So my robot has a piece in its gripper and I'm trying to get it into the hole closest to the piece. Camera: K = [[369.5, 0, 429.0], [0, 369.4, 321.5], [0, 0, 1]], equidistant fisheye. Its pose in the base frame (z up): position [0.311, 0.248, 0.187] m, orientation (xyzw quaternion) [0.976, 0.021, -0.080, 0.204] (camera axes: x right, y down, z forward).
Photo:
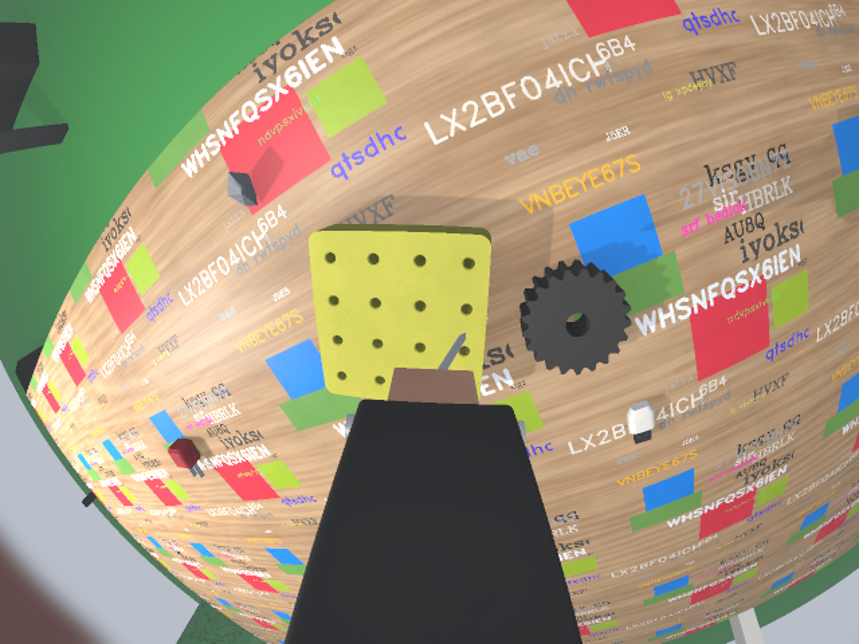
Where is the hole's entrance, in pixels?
(467, 309)
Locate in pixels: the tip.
(465, 333)
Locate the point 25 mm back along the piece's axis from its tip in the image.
(445, 364)
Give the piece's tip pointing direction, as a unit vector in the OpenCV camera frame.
[0.34, -0.39, 0.86]
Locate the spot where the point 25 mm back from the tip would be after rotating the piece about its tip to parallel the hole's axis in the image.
(459, 365)
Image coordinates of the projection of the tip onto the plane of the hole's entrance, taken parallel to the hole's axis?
(470, 302)
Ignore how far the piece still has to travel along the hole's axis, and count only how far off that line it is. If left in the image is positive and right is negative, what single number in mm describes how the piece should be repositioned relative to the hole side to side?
+1.0 mm
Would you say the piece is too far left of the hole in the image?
No
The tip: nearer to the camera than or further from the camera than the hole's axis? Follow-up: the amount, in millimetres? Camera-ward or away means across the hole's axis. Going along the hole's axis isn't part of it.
Nearer, 4.2 mm
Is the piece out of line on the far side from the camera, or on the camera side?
On the camera side, 4.2 mm.
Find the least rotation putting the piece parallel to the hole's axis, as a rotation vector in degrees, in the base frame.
[-1, 10, 0]
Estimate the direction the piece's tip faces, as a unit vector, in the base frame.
[0.18, 0.01, -0.98]
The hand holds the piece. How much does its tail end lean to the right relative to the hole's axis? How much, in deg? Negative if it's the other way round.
-10
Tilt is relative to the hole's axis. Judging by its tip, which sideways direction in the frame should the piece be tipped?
Left
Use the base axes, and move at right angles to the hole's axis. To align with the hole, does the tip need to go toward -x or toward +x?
-x
